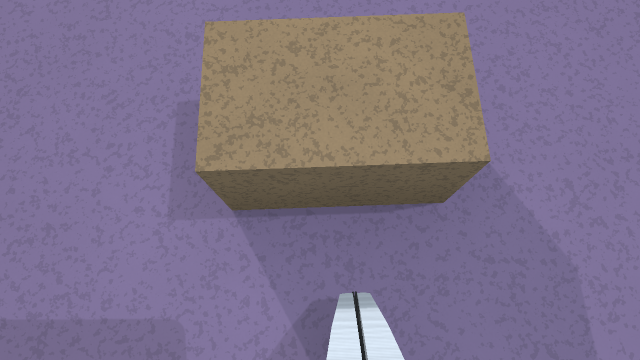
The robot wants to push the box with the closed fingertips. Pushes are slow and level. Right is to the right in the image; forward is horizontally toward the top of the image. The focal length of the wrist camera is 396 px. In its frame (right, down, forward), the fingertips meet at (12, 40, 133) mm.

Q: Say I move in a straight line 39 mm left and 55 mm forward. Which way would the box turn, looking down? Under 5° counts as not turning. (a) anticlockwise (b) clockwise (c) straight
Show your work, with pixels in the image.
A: The push goes from (354, 300) to (247, 149).
In the image, it goes mostly up.
The center of mass is at (336, 121). Projected to the push's height, it's at (335, 132).
The push's line passes left of the center of mass.
Pushing up, left of the center of mass, turns it clockwise.
Answer: b
